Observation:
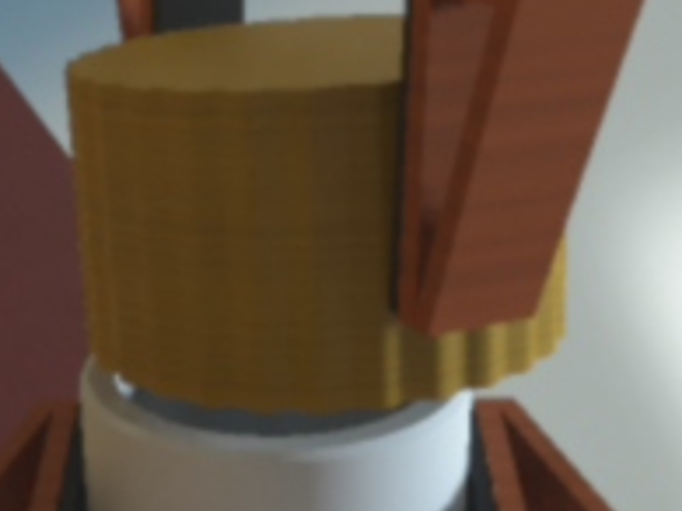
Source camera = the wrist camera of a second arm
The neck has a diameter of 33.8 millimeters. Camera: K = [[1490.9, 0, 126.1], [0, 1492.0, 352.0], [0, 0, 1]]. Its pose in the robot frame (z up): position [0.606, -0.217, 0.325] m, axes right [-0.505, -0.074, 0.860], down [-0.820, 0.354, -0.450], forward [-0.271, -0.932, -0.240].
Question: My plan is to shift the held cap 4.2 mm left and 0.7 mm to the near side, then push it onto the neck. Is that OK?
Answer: No. Tilt the held cap's rear end 2 degrees right and 4 degrees to the near side, pivoting on its leading end. Then make that move, and push it straight on.
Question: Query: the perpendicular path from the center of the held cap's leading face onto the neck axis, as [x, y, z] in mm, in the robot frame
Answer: [2.0, 0.5, -3.7]
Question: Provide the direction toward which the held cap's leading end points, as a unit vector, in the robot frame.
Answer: [-0.90, 0.03, -0.44]
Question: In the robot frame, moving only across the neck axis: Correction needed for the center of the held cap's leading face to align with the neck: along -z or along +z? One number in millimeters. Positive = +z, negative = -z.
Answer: -3.7
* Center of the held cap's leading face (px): (321, 326)
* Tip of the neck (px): (272, 365)
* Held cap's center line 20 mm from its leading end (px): (313, 95)
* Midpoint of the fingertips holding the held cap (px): (303, 224)
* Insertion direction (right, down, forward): [0.04, 0.92, 0.40]
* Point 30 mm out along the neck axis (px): (270, 20)
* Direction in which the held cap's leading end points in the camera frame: [0.08, 0.94, 0.33]
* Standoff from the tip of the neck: 3.4 mm
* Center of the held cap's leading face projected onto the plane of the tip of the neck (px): (321, 362)
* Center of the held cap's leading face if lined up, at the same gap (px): (272, 329)
